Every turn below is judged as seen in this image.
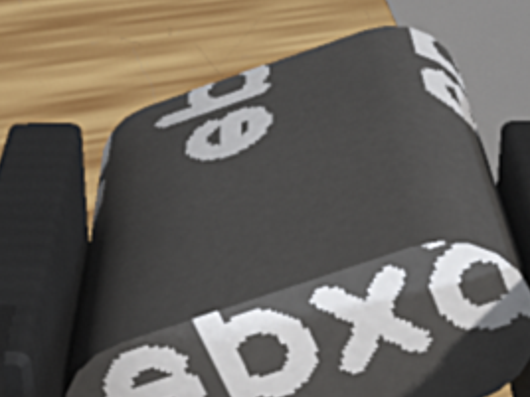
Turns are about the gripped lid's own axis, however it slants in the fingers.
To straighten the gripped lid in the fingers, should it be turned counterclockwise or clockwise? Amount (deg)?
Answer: Clockwise, 21 degrees

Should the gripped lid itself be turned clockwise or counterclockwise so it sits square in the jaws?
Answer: Clockwise
